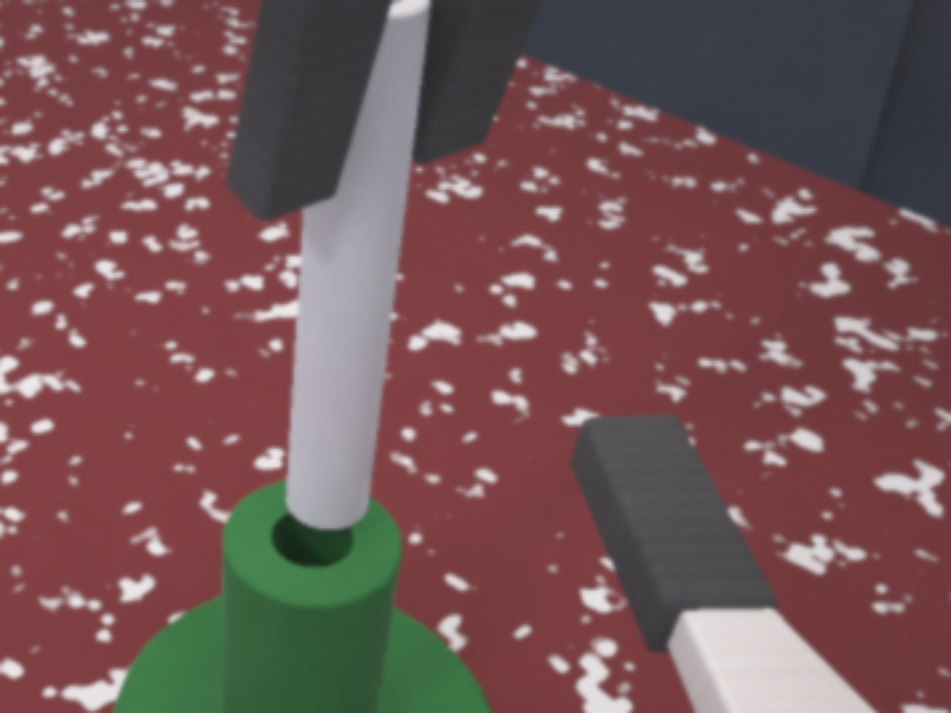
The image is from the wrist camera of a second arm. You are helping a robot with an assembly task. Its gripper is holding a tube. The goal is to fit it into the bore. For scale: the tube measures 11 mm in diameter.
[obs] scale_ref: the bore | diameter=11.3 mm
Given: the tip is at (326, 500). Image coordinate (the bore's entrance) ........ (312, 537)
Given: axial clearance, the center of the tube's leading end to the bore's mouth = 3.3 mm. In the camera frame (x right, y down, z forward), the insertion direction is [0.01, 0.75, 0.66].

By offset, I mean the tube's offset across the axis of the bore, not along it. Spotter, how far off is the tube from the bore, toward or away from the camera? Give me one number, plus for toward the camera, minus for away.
-4.1 mm
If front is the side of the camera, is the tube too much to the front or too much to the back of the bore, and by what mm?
Too much to the back, 4.1 mm.
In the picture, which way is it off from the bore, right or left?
right
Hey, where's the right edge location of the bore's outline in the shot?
(353, 541)
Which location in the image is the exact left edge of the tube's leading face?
(286, 496)
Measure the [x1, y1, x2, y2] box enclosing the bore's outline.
[271, 508, 353, 567]
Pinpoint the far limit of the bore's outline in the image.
(314, 508)
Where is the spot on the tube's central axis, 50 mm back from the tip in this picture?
(357, 165)
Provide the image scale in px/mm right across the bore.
7.4
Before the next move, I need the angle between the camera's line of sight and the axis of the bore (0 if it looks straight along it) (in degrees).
44°
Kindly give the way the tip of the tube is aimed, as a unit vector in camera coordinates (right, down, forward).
[0.01, 0.75, 0.66]
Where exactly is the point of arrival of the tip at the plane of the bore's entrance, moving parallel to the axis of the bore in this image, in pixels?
(325, 517)
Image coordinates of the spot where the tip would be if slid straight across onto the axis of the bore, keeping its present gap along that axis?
(313, 520)
